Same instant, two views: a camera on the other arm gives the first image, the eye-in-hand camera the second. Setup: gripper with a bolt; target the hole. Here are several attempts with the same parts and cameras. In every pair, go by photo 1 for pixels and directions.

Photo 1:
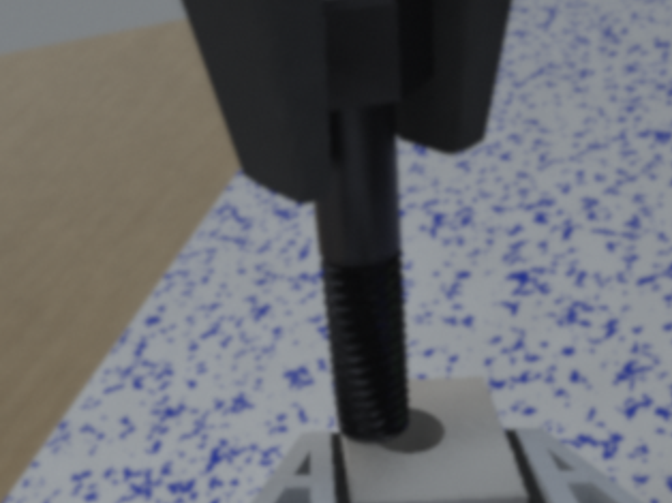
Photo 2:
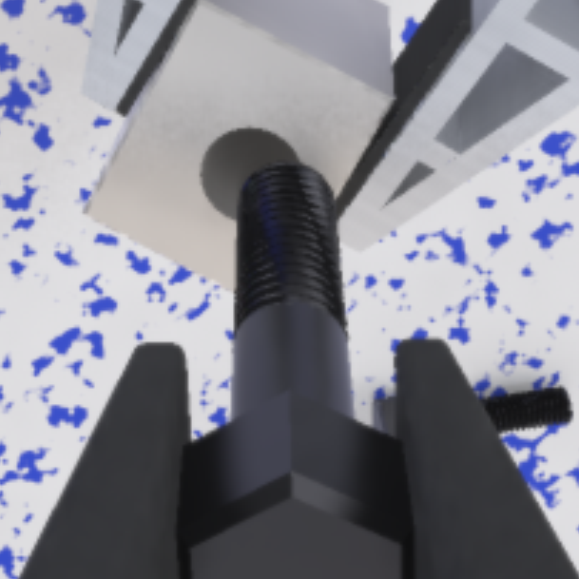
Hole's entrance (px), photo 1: [405, 429]
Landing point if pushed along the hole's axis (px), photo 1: [373, 428]
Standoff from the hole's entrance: 0.8 mm

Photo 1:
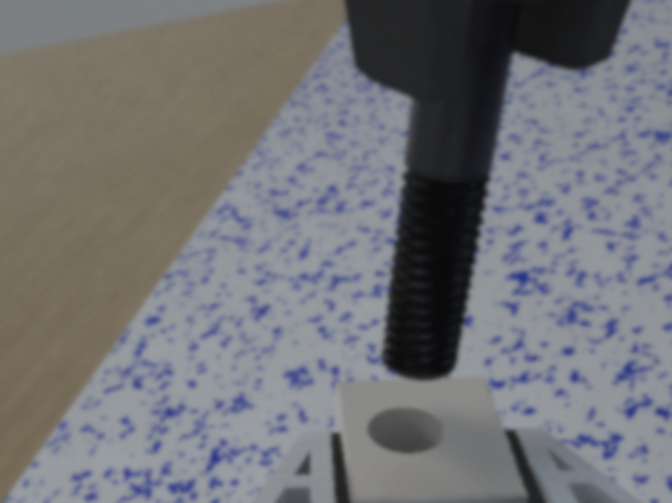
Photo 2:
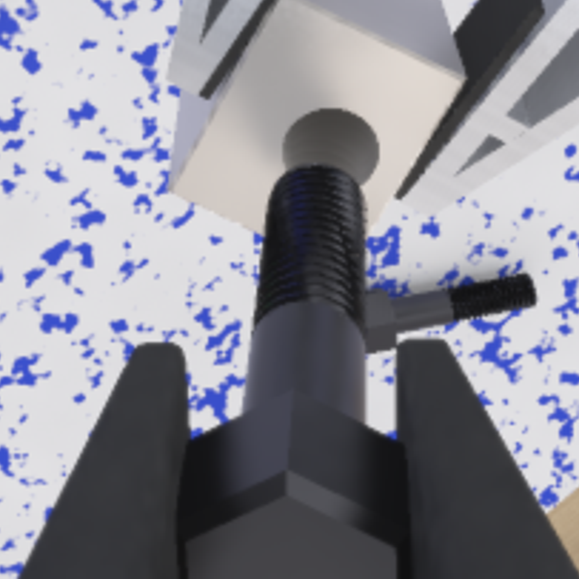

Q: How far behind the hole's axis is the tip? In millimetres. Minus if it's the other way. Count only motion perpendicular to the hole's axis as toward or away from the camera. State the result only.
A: 2.0
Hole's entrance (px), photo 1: [405, 429]
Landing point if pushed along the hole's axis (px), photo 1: [413, 422]
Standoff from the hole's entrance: 11.4 mm

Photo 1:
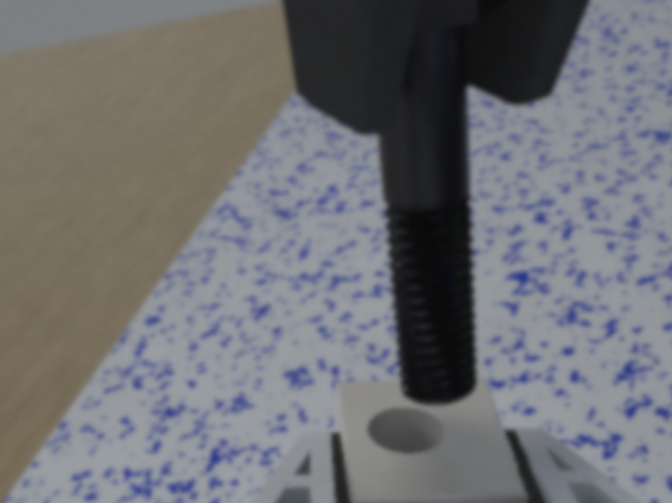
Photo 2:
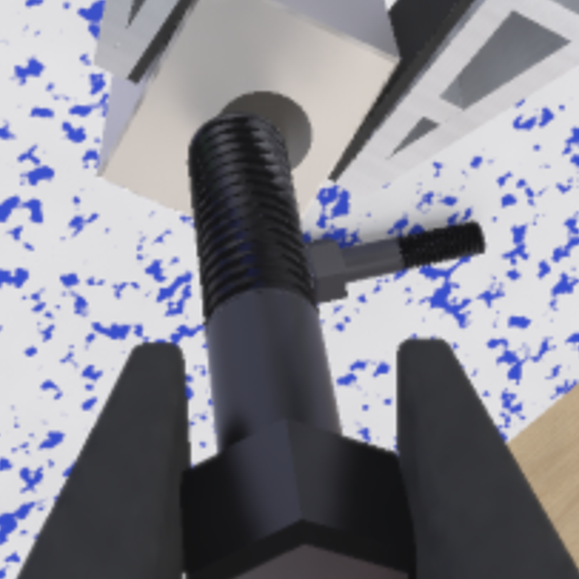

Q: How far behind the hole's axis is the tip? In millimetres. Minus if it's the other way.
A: -0.2
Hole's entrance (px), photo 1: [405, 429]
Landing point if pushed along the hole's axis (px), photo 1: [433, 432]
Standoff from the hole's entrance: 8.7 mm

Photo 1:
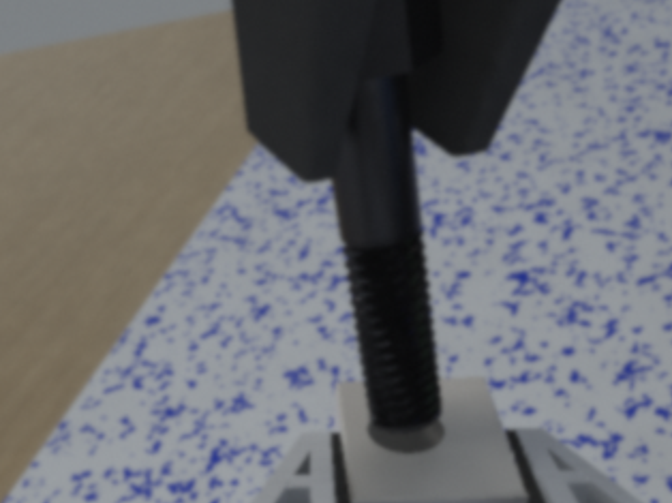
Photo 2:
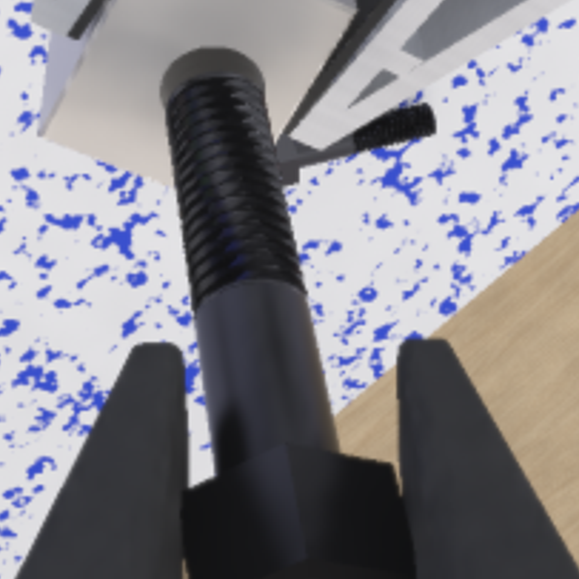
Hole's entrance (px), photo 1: [405, 429]
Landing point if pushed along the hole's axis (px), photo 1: [405, 429]
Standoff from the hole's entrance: 2.7 mm

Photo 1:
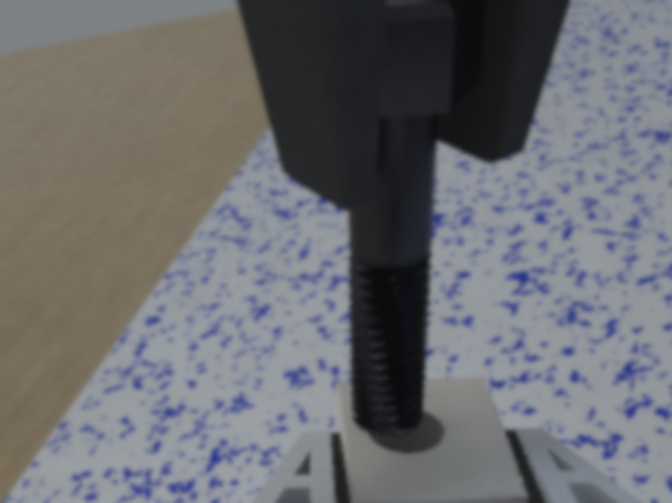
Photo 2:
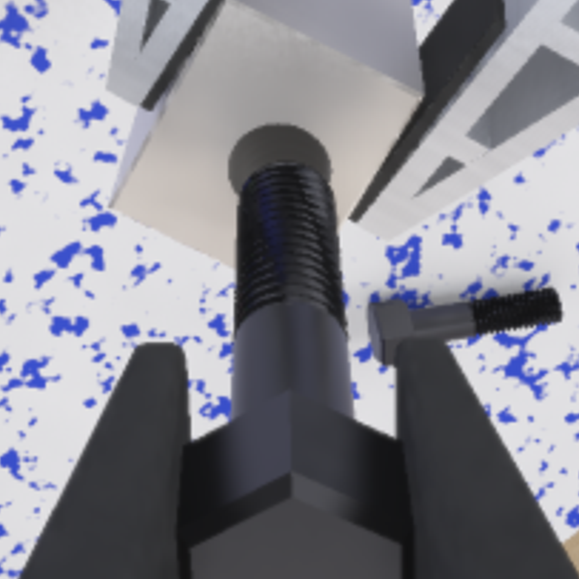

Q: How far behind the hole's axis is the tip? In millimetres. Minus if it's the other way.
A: 2.7
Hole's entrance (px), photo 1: [405, 429]
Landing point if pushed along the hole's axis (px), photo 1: [387, 418]
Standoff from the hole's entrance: 0.4 mm
